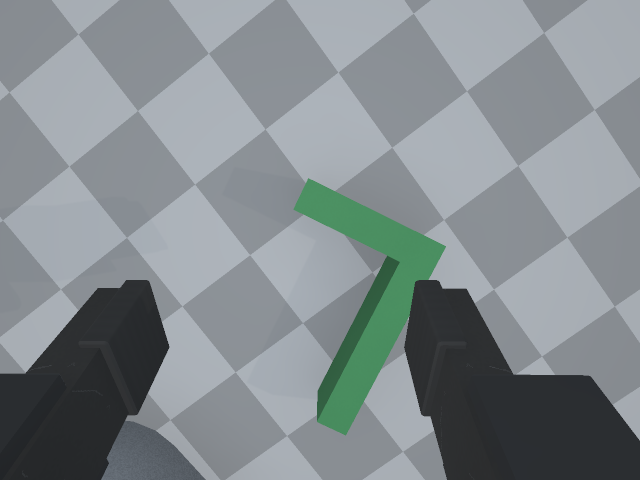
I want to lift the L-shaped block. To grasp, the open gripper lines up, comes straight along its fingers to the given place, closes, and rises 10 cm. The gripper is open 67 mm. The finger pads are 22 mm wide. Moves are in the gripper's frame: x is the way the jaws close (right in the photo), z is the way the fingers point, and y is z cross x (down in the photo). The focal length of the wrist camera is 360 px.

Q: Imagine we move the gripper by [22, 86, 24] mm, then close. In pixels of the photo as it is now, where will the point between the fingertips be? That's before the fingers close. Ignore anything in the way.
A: [348, 421]

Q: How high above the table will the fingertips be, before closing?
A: 24 mm

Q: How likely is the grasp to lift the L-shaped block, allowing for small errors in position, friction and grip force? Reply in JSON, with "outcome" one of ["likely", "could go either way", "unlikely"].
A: {"outcome": "unlikely"}

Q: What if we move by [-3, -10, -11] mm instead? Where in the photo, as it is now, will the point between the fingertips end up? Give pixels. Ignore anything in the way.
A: [264, 316]

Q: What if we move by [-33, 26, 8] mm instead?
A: [188, 359]

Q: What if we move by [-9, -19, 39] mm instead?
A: [265, 191]

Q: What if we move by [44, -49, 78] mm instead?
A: [411, 81]

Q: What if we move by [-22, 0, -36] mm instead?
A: [146, 453]

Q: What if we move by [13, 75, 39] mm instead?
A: [327, 378]

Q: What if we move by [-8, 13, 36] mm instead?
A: [274, 275]
